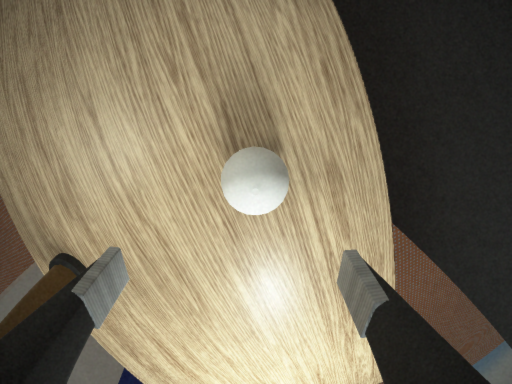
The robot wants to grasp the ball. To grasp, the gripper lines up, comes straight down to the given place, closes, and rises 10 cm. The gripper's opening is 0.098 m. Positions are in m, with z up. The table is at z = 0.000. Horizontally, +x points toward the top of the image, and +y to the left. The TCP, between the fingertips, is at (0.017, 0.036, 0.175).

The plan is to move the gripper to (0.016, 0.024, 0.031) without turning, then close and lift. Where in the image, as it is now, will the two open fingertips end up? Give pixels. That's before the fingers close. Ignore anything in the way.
(203, 178) and (303, 179)

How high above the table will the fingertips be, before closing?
0.031 m

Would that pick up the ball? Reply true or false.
true
